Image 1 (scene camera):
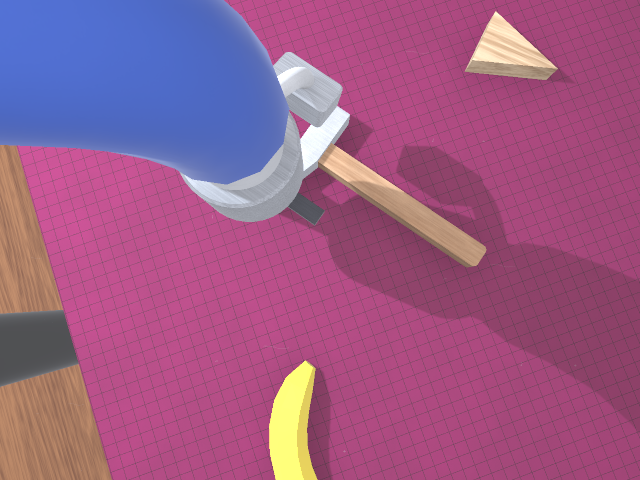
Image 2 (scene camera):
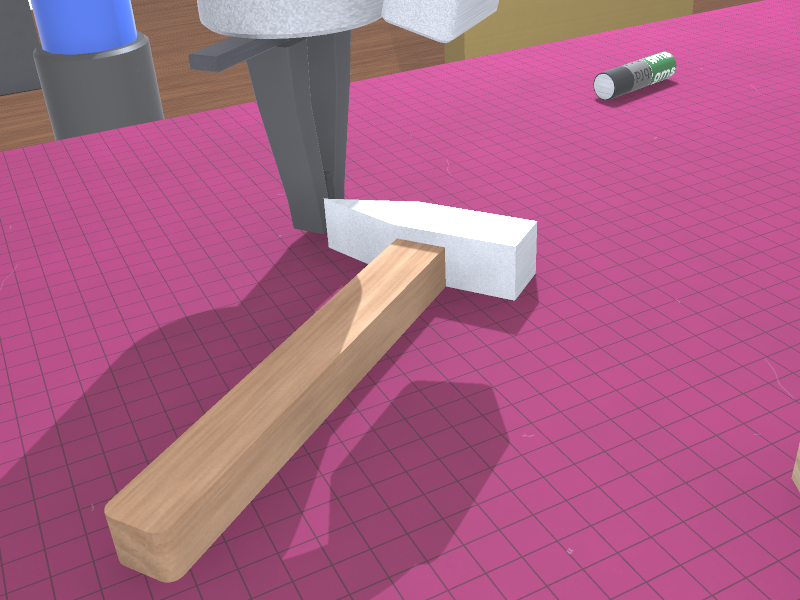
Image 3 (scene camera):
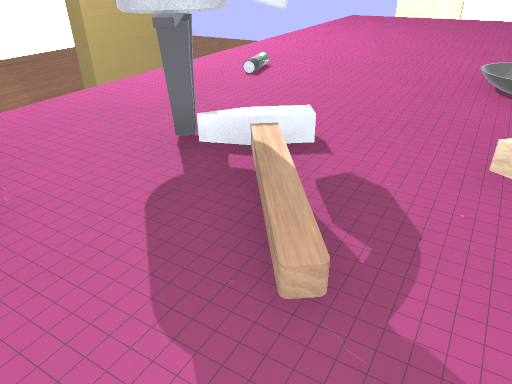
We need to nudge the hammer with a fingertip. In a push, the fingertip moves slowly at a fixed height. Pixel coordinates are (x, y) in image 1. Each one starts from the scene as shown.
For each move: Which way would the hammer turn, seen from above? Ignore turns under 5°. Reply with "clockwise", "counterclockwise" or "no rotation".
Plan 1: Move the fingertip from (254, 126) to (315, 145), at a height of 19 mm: no rotation
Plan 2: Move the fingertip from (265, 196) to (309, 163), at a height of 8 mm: counterclockwise
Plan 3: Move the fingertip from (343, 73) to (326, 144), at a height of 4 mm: no rotation
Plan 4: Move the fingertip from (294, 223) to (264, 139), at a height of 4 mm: clockwise
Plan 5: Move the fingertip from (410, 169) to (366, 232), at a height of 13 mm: clockwise
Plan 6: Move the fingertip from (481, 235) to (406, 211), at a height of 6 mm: clockwise
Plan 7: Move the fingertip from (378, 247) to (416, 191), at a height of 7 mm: counterclockwise
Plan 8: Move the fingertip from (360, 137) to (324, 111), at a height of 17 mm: counterclockwise
